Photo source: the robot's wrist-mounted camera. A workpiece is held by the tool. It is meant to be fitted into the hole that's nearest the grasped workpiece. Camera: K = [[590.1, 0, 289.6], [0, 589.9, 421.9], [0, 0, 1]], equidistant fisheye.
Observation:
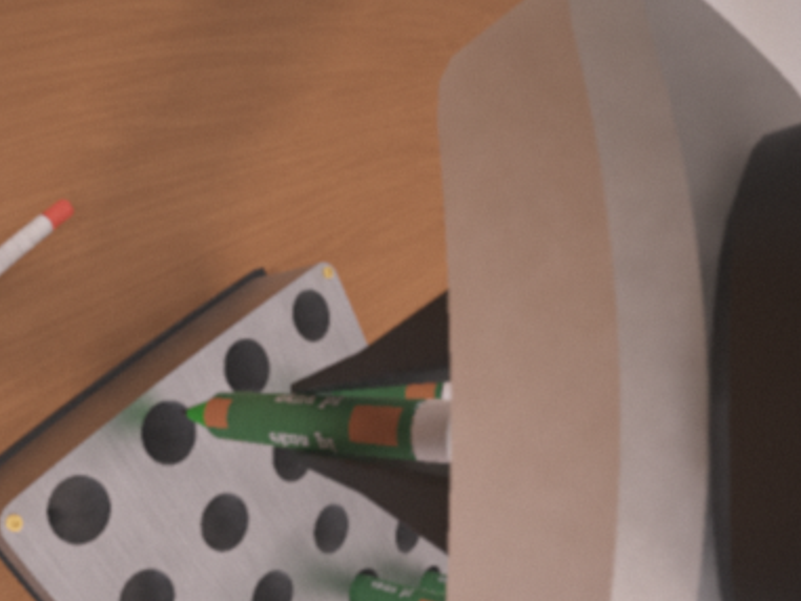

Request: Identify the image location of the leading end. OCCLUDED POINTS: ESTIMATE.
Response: (183, 412)
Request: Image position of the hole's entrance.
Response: (169, 432)
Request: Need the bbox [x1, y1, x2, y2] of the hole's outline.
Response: [140, 399, 196, 465]
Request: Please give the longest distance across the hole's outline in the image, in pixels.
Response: 66
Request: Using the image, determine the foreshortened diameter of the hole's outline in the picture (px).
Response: 56
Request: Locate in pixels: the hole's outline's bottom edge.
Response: (168, 465)
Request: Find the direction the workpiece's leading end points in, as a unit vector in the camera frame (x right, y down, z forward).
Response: [-0.70, -0.06, 0.71]
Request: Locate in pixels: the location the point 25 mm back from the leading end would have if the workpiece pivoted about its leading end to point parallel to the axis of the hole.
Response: (225, 413)
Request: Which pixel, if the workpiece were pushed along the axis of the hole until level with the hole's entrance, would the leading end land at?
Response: (176, 412)
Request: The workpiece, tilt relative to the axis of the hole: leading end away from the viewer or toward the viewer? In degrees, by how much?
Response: 2° toward
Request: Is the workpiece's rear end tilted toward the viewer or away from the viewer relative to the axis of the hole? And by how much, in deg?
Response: 2° away
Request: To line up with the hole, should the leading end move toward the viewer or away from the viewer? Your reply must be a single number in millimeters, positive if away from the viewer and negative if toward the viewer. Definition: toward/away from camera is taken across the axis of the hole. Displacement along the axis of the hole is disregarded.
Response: -2.5
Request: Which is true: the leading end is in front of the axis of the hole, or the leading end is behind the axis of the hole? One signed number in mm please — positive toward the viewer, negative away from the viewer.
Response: -2.5
